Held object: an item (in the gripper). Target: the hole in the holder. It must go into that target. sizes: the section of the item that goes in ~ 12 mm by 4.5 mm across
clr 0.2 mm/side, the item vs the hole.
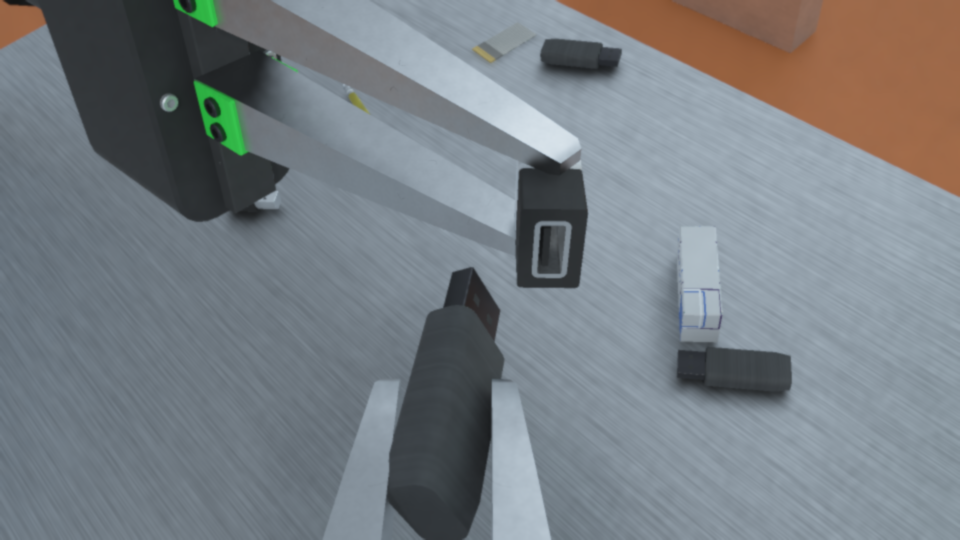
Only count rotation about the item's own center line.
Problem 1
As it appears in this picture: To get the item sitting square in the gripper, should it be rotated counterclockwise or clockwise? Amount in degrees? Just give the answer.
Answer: 27 degrees clockwise

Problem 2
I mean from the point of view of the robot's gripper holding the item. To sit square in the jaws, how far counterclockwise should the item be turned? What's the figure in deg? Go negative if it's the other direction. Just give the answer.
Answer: -27
